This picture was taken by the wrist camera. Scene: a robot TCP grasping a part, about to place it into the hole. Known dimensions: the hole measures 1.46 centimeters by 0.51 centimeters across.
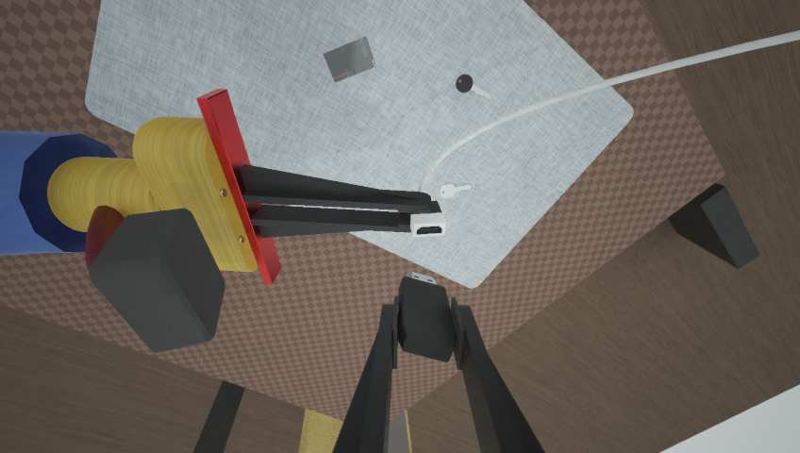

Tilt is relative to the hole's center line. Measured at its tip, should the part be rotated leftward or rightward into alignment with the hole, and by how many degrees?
Leftward, 2.7°
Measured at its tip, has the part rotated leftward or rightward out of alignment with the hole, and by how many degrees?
Rightward, 2.7°
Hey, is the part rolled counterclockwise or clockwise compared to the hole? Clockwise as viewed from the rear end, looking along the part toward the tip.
Clockwise
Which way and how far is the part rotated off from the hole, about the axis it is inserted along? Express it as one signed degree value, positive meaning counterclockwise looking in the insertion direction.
-16.5°
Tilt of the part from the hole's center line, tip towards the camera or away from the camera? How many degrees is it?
Away, 20.9°
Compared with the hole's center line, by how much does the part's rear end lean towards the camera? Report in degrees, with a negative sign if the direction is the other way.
20.9
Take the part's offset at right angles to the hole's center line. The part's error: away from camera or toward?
Toward the camera.
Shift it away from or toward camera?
Away
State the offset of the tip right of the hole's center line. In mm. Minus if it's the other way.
-10.7
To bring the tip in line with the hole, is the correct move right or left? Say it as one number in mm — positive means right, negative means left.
10.7
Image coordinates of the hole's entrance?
(429, 230)
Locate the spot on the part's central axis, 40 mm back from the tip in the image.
(426, 335)
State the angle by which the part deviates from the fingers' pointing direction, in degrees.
0.0°
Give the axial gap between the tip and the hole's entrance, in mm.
39.5 mm
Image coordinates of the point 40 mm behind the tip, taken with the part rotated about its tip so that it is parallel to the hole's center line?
(441, 362)
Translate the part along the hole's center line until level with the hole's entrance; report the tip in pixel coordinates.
(408, 226)
